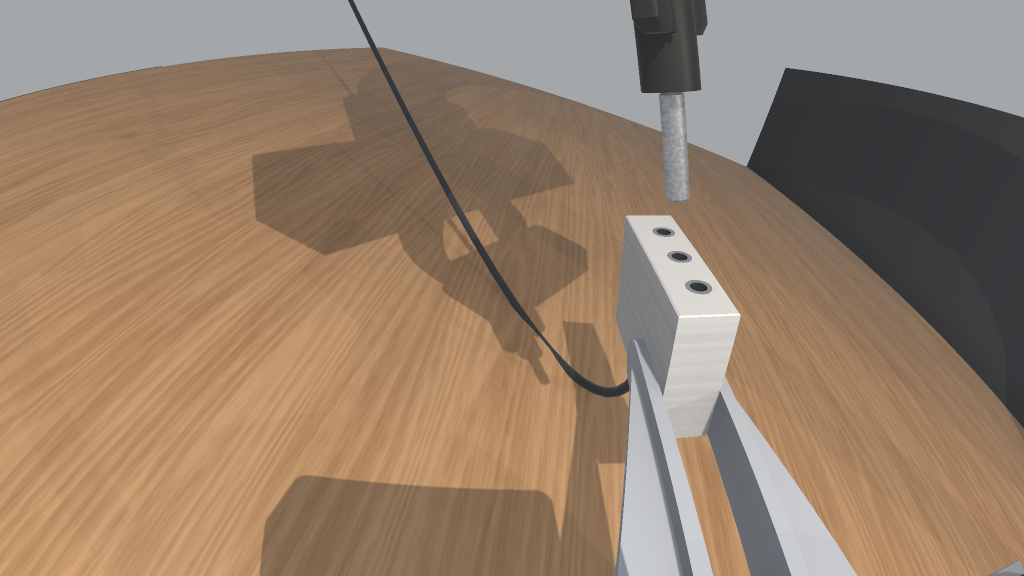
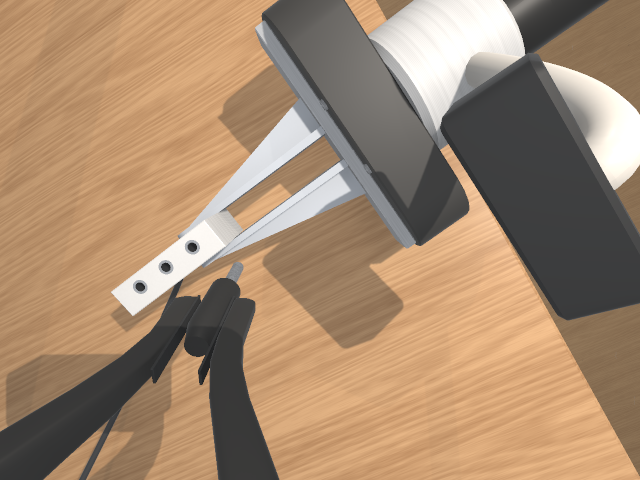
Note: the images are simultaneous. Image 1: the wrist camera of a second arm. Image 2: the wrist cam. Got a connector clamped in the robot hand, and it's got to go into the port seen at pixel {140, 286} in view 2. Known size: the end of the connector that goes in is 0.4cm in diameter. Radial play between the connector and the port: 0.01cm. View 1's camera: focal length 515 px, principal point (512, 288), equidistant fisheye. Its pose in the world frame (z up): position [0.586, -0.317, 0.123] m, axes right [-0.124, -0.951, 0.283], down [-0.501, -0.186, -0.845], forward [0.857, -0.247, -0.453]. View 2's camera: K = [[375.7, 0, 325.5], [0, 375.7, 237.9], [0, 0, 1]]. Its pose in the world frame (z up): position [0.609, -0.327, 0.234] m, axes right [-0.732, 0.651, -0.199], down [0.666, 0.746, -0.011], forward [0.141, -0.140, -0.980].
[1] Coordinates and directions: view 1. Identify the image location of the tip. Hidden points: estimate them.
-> (677, 200)
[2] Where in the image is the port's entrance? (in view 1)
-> (663, 232)
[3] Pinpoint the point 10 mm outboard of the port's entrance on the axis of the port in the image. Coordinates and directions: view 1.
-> (667, 198)
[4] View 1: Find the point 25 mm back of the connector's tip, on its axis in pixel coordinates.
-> (666, 46)
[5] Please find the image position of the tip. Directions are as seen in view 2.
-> (238, 266)
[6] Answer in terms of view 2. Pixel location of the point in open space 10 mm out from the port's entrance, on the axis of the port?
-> (128, 295)
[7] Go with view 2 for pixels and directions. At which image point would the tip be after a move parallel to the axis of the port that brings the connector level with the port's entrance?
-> (253, 247)
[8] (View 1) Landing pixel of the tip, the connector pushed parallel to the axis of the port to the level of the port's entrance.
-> (656, 345)
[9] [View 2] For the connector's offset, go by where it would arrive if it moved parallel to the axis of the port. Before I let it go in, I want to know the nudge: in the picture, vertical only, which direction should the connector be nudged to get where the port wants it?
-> Down
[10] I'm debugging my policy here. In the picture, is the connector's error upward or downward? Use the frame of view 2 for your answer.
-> Upward
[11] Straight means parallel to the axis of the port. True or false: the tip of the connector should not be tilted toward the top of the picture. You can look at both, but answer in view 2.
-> True
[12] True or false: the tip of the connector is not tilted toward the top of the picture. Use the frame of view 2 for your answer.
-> False
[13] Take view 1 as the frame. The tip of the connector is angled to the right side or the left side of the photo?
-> It is angled to the right side.
